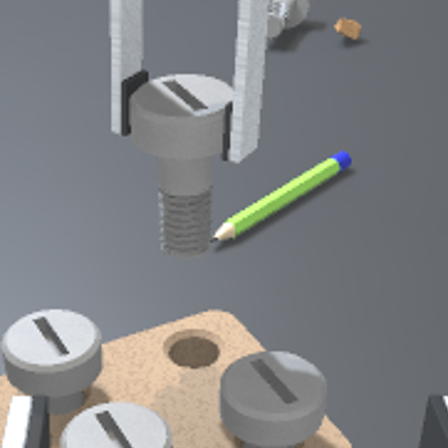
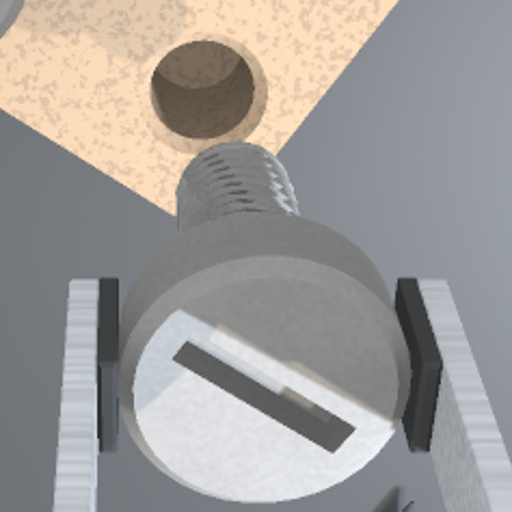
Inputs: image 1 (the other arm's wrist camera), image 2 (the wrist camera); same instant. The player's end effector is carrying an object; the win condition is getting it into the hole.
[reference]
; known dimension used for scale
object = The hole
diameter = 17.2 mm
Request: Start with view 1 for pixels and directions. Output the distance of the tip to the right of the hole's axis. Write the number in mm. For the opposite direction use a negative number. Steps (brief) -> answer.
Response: Tip at (185, 246), hole at (194, 348)
Gap along the axis ≈ 40.1 mm
Pushed straight in, it lands at (186, 347)
Its miss has a component of 7.8 px to the left
Scale that way ≈ 3.0 px/mm
Offset = 7.8 / 3.0 = 2.6 mm
Final answer: -2.6
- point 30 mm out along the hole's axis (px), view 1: (194, 273)
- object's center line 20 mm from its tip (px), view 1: (185, 188)
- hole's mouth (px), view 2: (202, 95)
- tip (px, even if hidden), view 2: (233, 193)
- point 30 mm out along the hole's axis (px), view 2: (212, 170)
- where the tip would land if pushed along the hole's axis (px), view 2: (217, 88)
